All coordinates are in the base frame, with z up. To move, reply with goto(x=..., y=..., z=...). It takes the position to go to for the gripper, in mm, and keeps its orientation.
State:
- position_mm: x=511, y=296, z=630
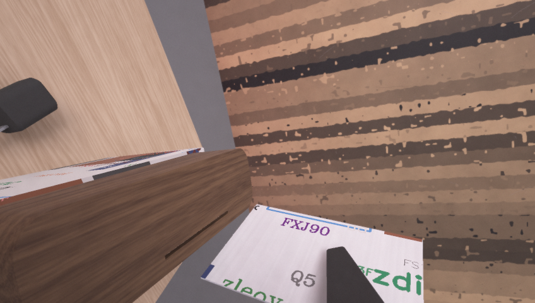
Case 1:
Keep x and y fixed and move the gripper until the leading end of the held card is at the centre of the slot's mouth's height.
goto(x=511, y=296, z=616)
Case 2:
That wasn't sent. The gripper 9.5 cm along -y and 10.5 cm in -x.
goto(x=406, y=201, z=630)
